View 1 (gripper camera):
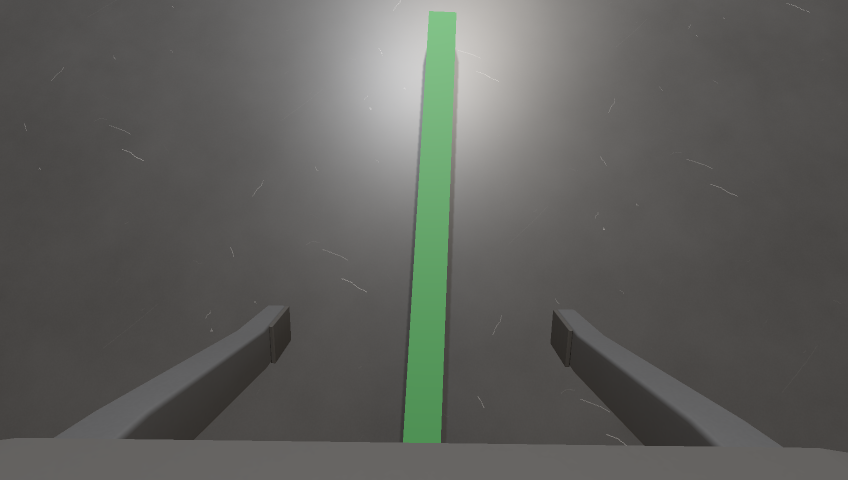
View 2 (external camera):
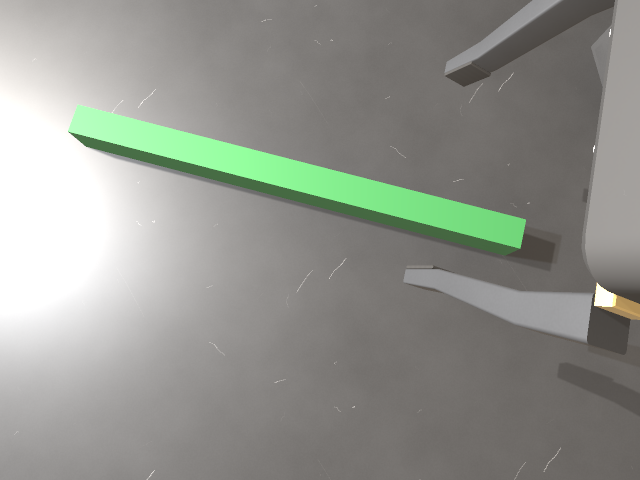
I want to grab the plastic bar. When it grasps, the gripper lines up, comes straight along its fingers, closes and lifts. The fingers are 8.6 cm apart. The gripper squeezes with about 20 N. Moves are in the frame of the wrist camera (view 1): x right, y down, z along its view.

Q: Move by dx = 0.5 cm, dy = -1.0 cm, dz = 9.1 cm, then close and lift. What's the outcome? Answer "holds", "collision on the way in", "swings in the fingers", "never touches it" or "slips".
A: holds

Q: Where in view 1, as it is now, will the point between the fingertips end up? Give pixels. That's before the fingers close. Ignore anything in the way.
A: (431, 273)

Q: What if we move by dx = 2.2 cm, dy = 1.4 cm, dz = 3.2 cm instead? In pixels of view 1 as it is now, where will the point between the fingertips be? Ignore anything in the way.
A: (476, 344)

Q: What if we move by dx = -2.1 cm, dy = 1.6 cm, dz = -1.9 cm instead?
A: (346, 392)

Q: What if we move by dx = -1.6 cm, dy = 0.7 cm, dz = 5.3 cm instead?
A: (387, 316)

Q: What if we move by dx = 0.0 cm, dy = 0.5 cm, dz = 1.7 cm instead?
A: (421, 328)
